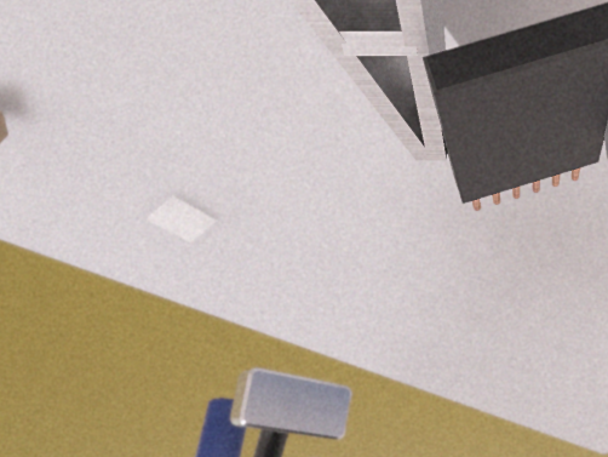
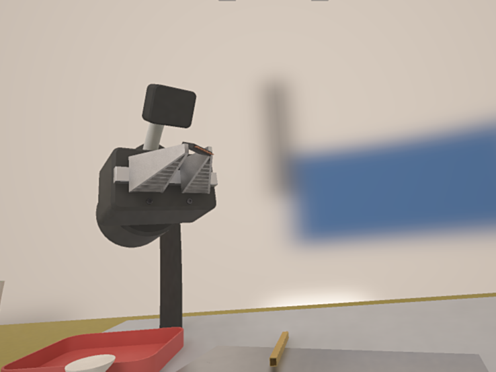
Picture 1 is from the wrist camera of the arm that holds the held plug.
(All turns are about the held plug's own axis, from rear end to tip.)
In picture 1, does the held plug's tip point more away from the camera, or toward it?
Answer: away
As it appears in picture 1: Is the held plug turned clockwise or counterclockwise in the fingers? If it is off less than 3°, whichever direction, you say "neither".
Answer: counterclockwise
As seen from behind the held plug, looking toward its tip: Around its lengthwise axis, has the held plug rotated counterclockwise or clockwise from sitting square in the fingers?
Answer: counterclockwise
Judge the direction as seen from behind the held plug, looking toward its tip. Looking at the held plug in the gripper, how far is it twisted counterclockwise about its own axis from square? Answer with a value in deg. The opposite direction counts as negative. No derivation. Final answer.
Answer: 18
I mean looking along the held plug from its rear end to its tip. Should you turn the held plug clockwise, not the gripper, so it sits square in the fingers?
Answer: yes
